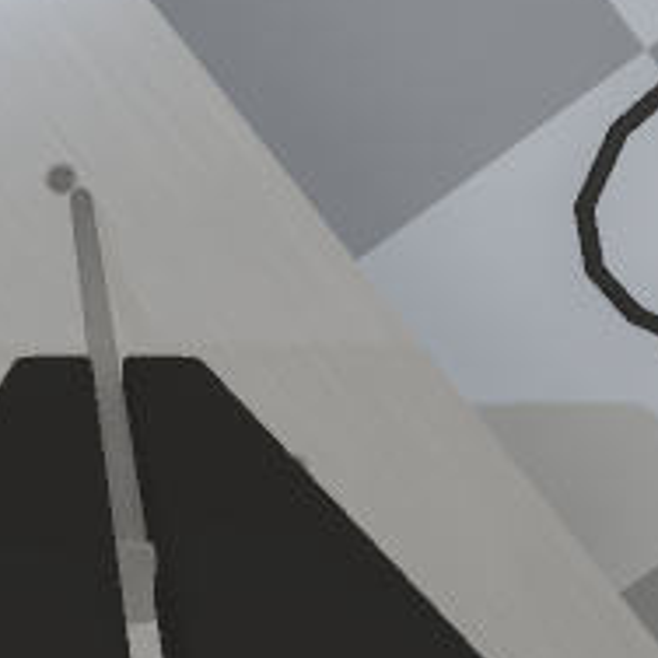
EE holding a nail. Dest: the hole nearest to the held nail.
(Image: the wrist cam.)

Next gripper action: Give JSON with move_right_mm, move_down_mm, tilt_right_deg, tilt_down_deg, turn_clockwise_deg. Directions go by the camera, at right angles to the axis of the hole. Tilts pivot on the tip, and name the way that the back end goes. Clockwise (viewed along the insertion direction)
{"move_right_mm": -2.1, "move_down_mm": -0.9, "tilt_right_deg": -3, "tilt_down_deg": -12, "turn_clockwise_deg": 0}
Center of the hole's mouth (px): [61, 179]
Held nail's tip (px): [79, 188]
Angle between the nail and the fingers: 0 deg
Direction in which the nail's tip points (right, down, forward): [0.00, -0.31, 0.95]
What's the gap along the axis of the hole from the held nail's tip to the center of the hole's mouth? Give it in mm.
Hard to tell when looking along the axis: roughly 0 to 5 mm. A look from the side would help.
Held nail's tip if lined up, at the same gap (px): [61, 180]
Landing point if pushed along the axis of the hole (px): [79, 187]
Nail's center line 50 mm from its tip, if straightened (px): [80, 258]
